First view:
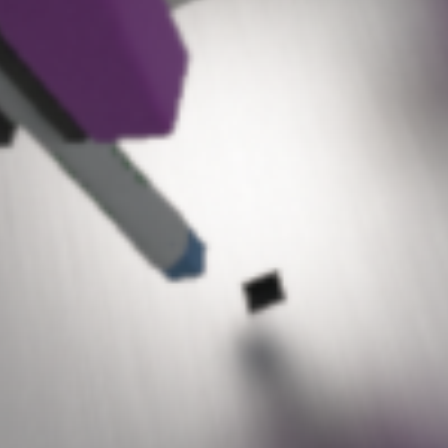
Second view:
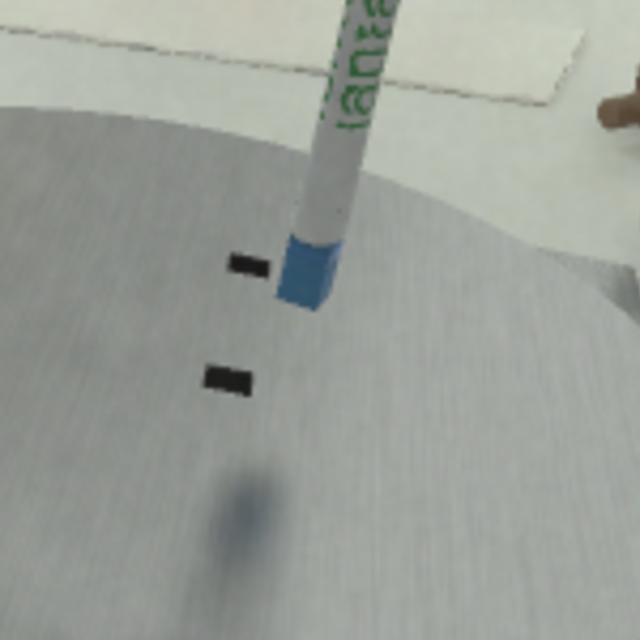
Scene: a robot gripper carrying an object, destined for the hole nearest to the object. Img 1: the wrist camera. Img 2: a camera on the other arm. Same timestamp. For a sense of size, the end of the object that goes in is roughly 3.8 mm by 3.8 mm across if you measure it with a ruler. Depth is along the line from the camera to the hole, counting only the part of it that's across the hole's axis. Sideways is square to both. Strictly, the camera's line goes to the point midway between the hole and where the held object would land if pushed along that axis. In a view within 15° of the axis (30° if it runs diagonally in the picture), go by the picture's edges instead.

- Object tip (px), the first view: [189, 264]
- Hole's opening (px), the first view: [263, 291]
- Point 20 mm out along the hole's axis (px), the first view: [203, 217]
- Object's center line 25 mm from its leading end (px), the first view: [92, 157]
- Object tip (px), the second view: [302, 297]
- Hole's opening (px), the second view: [228, 379]
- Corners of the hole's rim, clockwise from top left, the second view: [207, 363], [253, 373], [250, 396], [202, 386]
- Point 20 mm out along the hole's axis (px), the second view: [271, 180]
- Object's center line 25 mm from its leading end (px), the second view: [367, 23]
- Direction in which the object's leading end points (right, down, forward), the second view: [-0.18, 0.84, 0.51]
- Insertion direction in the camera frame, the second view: [-0.18, 0.84, 0.52]
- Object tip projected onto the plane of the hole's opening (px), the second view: [279, 396]
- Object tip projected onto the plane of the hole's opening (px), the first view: [221, 300]

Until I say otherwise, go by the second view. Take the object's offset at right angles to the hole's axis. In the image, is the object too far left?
No

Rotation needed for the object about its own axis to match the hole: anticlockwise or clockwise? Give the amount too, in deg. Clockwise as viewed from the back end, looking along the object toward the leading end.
Can't tell exactly from this view: probably between 12° clockwise and 24° anticlockwise. A closer look or another angle would help.

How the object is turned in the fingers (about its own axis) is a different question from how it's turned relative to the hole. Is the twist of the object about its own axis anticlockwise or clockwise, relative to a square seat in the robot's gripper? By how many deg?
Can't tell exactly from this view: somewhere between 14° clockwise and 22° anticlockwise. I'd look again from closer, or from another side.

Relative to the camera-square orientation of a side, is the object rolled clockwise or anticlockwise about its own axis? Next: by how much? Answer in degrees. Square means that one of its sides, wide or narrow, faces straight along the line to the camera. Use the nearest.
Unclear from this view: probably between 29° clockwise and 17° anticlockwise. A closer look or another angle would help.
